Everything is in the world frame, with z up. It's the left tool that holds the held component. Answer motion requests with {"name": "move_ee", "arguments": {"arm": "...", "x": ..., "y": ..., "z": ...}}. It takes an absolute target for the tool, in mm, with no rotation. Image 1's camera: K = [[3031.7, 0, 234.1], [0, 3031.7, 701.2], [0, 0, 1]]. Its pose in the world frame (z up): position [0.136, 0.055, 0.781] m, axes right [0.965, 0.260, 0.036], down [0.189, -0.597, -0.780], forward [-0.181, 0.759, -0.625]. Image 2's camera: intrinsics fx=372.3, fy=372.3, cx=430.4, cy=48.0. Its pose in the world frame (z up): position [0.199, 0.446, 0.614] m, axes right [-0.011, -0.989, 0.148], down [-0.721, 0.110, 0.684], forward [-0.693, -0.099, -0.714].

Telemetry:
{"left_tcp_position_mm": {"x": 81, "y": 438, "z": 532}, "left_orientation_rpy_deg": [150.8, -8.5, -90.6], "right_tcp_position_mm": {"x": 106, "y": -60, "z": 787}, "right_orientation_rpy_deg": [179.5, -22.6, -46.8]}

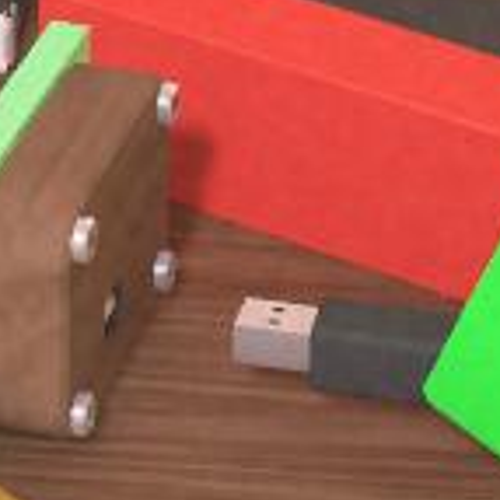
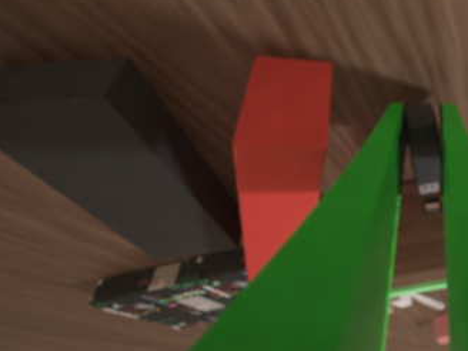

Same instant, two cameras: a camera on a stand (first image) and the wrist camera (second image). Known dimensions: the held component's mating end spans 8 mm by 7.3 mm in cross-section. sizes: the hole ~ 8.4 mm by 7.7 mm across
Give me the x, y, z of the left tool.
{"x": 81, "y": 438, "z": 532}
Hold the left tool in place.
{"name": "move_ee", "arguments": {"arm": "left", "x": 81, "y": 438, "z": 532}}
